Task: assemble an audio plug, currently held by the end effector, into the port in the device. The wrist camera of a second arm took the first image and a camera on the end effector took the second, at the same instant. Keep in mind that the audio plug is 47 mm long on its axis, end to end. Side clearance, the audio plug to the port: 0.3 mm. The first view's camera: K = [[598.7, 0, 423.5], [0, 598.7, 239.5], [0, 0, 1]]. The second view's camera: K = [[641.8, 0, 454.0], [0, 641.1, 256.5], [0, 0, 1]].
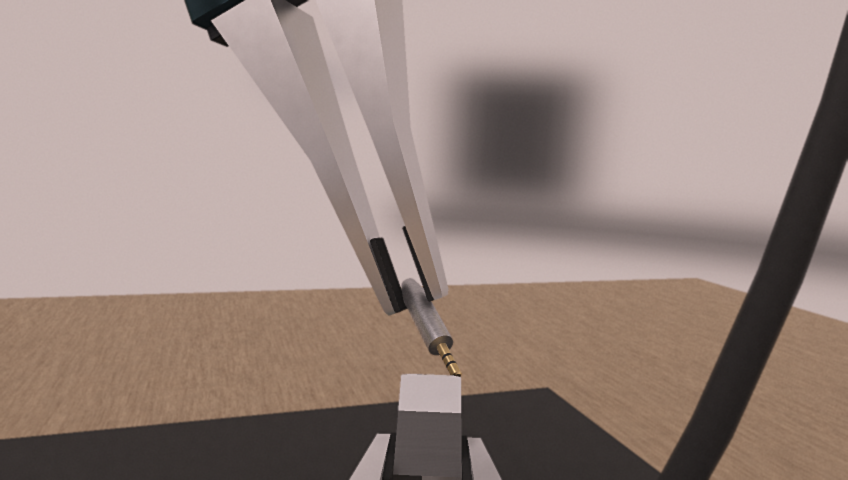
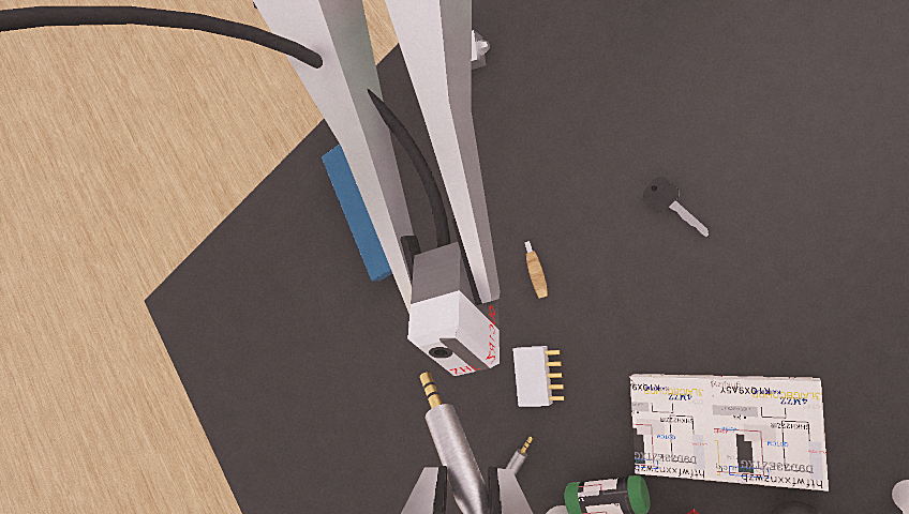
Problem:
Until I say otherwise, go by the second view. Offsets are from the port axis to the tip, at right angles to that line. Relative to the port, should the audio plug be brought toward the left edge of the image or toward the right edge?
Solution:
It should be brought toward the right edge.
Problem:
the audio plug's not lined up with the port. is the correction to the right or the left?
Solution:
to the right
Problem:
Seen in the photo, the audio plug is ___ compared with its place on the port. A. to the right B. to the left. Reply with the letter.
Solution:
B
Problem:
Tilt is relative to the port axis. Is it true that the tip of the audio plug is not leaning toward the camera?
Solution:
Yes
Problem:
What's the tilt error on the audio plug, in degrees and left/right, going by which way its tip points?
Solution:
21° left
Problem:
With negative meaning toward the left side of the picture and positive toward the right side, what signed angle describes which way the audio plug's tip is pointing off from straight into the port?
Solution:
-21°
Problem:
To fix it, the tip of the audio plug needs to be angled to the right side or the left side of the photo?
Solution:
It needs to be angled to the right side.
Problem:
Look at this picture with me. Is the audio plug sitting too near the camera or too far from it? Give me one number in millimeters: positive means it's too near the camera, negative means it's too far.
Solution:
-4.3 mm
